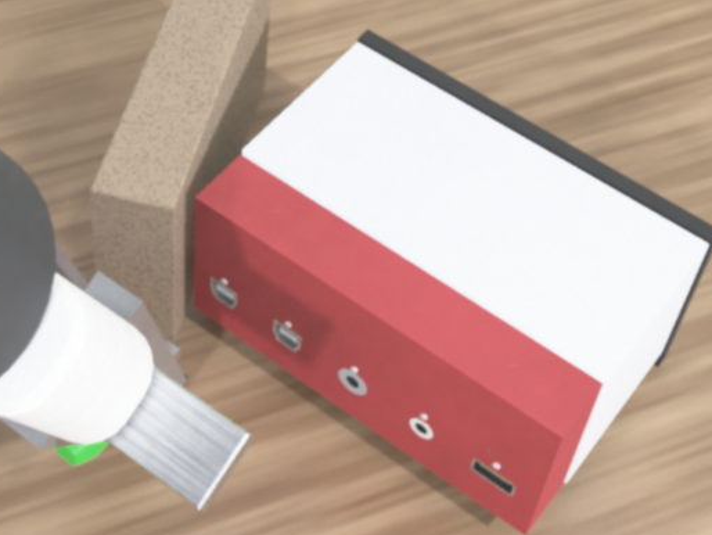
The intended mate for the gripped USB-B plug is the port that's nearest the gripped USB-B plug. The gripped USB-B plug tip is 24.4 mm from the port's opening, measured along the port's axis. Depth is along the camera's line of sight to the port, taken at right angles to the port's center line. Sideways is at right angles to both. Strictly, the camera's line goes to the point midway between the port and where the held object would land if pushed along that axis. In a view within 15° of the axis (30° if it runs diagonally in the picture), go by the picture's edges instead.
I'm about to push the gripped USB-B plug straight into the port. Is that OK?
Yes. It's lined up and straight, so push it straight in.

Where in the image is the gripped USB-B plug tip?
x=169, y=347

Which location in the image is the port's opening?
x=223, y=294

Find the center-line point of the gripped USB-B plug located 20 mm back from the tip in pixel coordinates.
x=123, y=394

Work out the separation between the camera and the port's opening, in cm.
45.2 cm

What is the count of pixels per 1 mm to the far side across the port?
1.6

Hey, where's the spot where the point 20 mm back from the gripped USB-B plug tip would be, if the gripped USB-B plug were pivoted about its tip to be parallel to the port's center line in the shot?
x=123, y=394

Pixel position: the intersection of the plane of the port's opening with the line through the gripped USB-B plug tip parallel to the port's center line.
x=223, y=294
